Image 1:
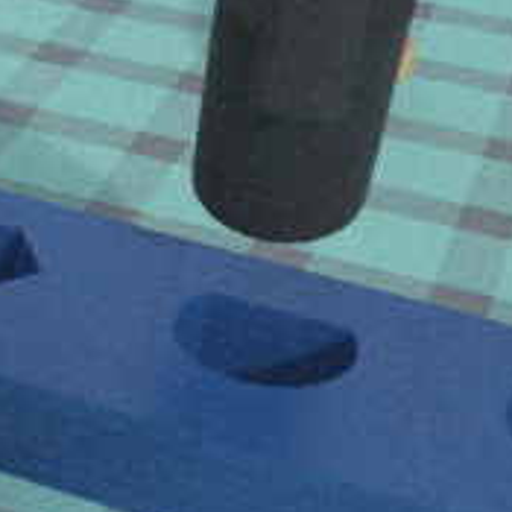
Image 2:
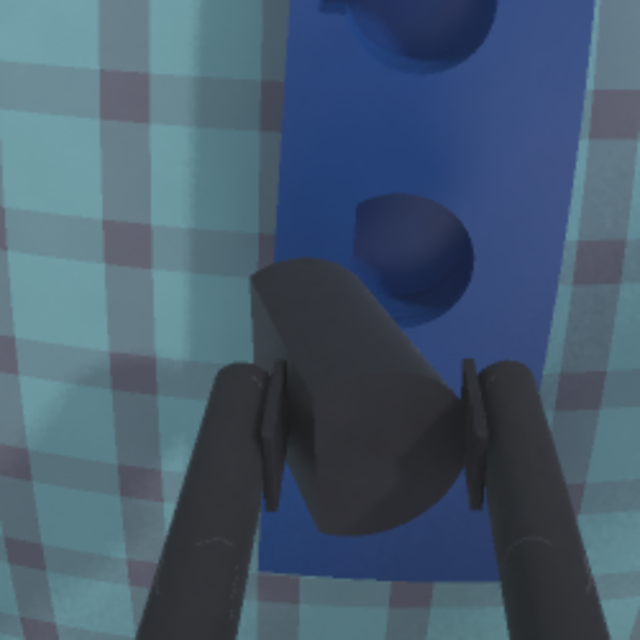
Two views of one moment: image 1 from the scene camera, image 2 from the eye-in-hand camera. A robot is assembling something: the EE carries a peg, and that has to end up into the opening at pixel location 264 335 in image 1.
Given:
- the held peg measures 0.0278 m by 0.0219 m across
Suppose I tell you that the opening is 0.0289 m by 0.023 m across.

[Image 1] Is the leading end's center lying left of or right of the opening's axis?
Left
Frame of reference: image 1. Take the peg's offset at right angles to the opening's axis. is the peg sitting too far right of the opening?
no
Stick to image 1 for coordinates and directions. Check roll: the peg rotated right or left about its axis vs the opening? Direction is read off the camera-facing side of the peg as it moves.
Right
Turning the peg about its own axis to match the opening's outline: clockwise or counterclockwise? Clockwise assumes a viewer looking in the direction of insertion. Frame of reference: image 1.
Clockwise
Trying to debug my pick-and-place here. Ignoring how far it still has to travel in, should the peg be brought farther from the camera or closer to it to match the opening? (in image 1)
Closer
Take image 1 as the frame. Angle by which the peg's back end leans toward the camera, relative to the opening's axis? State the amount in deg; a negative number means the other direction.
+19
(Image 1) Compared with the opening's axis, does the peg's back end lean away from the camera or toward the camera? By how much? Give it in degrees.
19 deg toward
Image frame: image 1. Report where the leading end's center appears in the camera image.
(279, 179)
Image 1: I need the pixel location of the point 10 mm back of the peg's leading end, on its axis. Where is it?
(287, 135)
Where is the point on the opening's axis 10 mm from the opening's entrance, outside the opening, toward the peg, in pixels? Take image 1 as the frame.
(275, 281)
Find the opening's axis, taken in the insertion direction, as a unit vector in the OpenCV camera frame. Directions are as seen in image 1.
[-0.02, 0.83, 0.56]
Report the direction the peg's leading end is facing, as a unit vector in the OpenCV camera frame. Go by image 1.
[0.08, 0.62, 0.78]
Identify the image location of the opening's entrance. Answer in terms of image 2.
(397, 263)
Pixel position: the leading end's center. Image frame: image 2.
(298, 330)
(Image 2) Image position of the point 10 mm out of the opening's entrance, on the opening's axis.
(398, 287)
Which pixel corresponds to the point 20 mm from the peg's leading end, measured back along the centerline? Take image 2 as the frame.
(330, 386)
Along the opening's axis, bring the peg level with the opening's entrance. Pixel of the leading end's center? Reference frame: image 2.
(305, 282)
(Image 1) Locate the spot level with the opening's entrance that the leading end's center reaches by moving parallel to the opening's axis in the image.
(260, 277)
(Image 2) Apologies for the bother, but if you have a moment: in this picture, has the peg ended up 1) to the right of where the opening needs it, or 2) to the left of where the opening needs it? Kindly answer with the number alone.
2
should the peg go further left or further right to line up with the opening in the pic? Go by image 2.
further right
